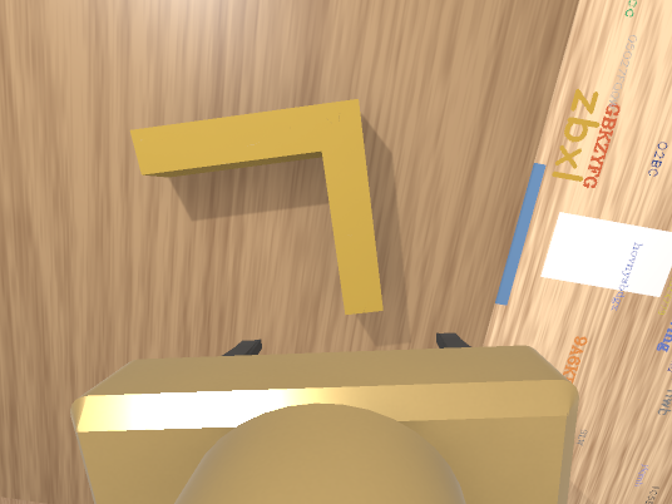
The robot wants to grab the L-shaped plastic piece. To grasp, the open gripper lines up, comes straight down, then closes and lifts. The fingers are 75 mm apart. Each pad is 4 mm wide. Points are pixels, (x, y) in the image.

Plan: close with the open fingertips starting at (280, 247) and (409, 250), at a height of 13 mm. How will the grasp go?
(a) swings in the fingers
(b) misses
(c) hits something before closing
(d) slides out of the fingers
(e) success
e
